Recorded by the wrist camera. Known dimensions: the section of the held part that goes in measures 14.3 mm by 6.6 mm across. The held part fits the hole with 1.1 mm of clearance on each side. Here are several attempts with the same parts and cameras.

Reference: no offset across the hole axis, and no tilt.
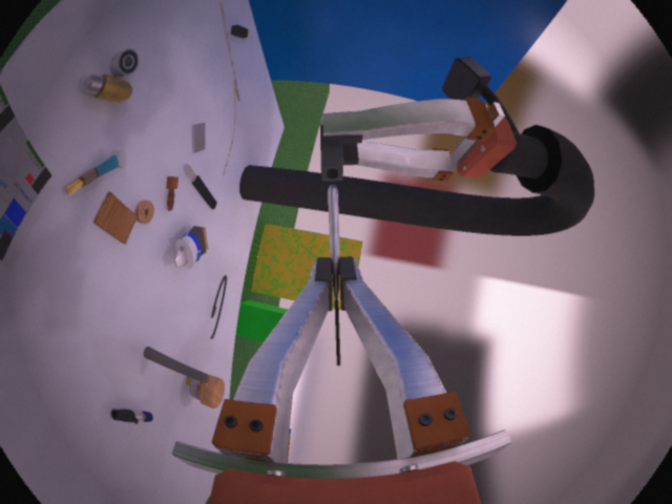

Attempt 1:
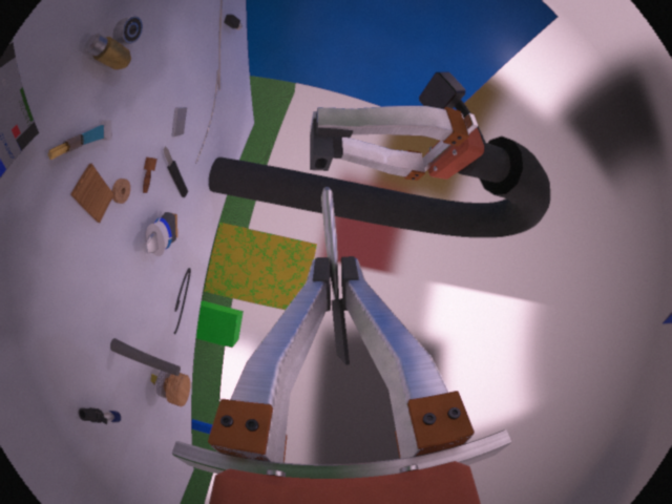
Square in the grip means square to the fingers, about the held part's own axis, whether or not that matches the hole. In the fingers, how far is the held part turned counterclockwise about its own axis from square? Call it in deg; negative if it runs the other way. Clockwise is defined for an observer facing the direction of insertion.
-10
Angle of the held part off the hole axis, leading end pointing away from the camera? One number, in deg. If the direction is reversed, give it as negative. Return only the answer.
3
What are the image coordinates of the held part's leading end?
(326, 189)

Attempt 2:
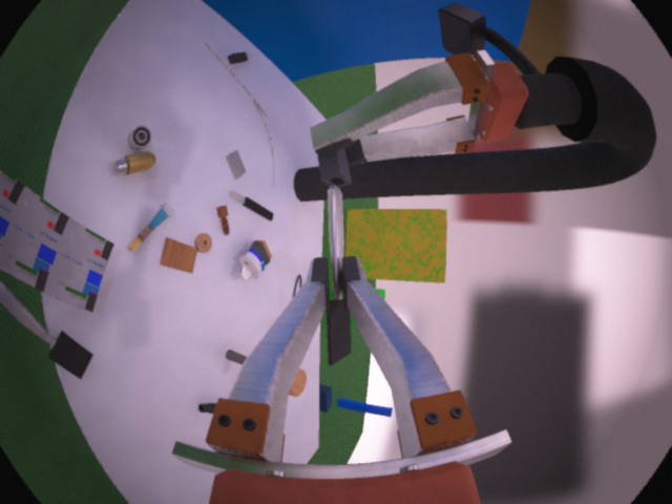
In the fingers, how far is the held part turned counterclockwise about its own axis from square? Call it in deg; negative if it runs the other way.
26
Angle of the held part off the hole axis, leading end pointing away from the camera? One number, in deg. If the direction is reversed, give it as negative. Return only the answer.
3
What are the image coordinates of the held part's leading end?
(334, 187)

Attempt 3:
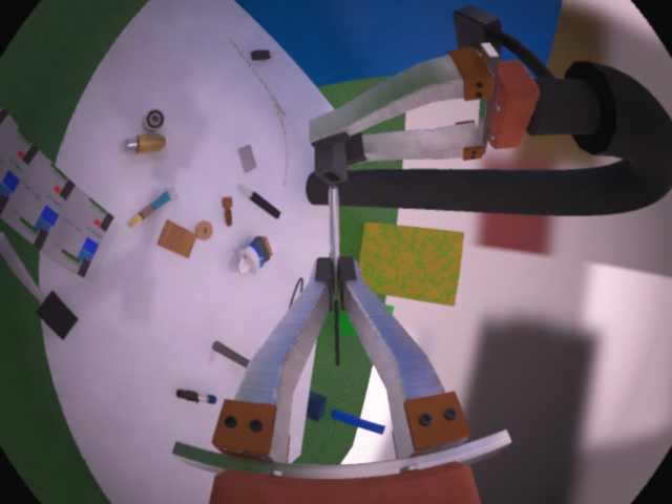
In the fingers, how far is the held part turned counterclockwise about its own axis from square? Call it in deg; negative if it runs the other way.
1
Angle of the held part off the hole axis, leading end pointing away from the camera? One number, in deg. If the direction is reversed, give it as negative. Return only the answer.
1
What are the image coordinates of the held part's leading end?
(333, 187)

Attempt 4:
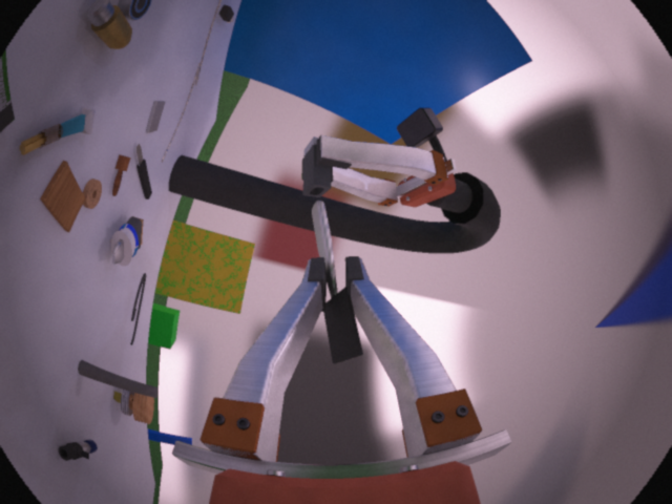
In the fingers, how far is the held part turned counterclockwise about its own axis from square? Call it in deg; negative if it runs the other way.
-29
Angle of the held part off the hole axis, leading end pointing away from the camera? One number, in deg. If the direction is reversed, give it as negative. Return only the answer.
22
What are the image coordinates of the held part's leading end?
(317, 203)

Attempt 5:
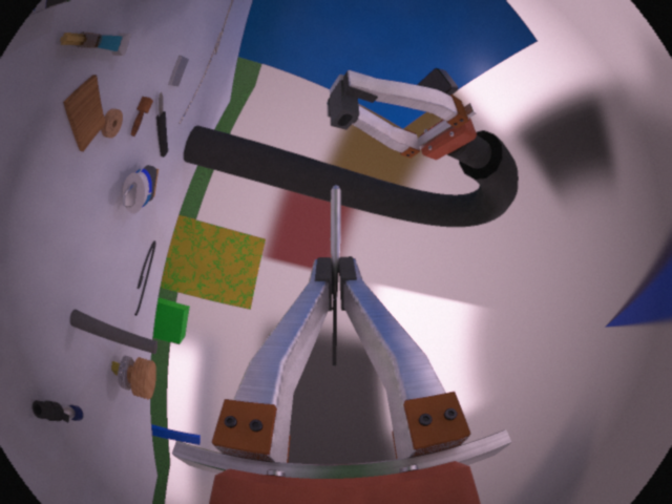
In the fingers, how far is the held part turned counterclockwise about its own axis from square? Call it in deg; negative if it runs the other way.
0
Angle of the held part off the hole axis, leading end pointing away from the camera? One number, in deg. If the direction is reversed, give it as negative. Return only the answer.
1
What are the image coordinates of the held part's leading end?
(336, 188)

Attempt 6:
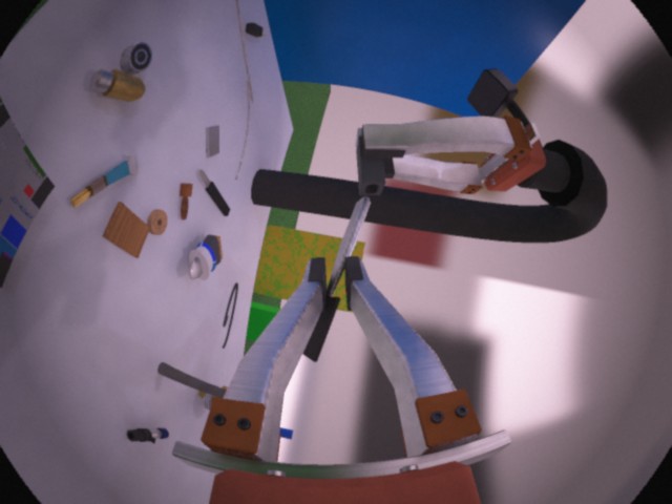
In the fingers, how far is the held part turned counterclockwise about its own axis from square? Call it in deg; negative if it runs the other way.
-29
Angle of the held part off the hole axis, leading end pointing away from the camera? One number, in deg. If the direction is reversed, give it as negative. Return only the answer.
16
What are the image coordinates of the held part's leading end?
(364, 199)

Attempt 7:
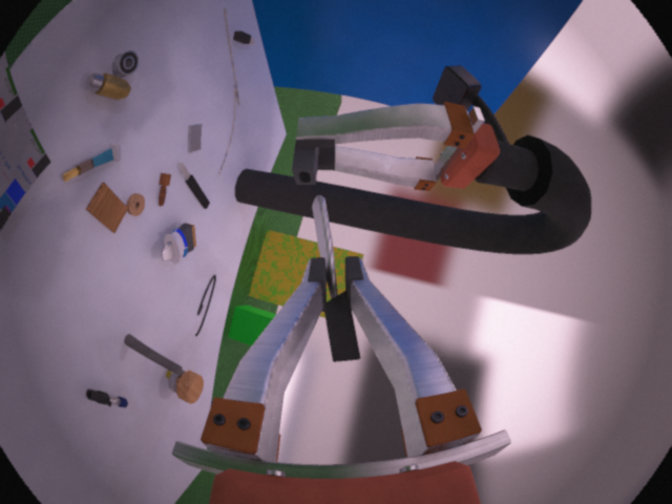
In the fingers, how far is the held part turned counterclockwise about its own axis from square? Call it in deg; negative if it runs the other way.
-28
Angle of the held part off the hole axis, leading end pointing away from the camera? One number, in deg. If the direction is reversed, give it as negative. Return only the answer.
14
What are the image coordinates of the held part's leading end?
(317, 198)
